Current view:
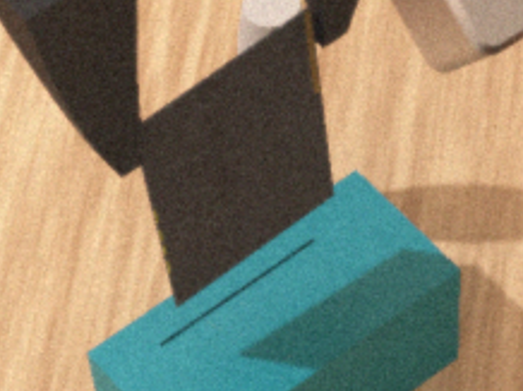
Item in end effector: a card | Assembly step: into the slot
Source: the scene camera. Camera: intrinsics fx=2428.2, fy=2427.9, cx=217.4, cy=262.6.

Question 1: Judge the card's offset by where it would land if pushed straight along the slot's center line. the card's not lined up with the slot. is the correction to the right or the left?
to the left
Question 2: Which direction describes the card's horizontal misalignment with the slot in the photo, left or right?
Right
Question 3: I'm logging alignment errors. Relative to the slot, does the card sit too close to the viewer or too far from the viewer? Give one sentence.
It sits too close to the viewer.
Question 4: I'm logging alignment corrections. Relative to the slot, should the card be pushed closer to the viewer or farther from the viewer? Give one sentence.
It should be pushed farther from the viewer.
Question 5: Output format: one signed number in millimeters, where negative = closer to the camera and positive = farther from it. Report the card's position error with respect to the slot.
-2.5
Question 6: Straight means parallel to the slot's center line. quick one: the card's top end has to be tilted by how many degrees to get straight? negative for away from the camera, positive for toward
-3°
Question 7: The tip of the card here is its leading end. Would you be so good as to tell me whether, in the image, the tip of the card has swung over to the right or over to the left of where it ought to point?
It has swung 2° over to the right.
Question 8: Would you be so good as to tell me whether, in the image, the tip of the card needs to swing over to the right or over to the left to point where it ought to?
It needs to swing 2° over to the left.
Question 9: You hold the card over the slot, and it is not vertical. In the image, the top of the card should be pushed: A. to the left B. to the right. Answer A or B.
B
